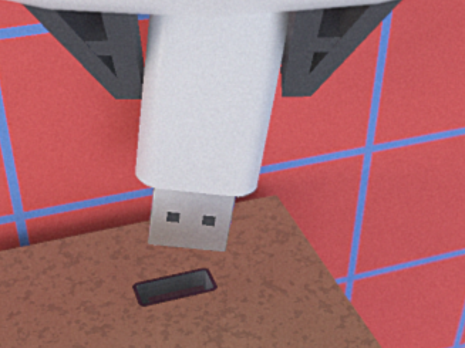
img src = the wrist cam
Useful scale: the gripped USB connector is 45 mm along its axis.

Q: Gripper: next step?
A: Swing the gripped USB connector's tail end 8° left, pivoting on its tip. Twist it 18° counterclockwise, as seen from its tail end. Move the gripped USB connector 2.2 mm left and 2.7 mm away from the camera. Then push it straight in.
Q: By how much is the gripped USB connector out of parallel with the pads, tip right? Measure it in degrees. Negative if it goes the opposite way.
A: -8
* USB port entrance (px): (174, 286)
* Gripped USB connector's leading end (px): (187, 239)
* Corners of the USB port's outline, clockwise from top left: (135, 285), (205, 270), (214, 288), (142, 304)
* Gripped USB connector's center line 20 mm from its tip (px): (202, 127)
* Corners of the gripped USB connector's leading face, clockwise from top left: (149, 227), (225, 235), (225, 252), (147, 245)
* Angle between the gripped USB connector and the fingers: 32°
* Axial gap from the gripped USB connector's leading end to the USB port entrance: 12.2 mm
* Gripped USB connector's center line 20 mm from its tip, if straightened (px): (183, 128)
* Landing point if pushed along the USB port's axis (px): (188, 297)
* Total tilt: 8°
